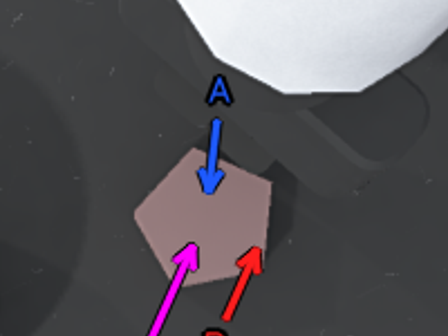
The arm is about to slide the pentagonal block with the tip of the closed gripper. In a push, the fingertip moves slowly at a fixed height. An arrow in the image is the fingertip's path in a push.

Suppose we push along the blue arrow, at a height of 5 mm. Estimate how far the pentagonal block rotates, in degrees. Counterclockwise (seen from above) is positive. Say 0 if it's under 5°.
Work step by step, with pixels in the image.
The push goes from (216, 121) to (208, 190).
In the image, it goes mostly down.
The center of mass is at (205, 221).
The push's line passes through the center of mass.
Pushing down, through the center of mass, slides it with almost no turn.
Answer: 0
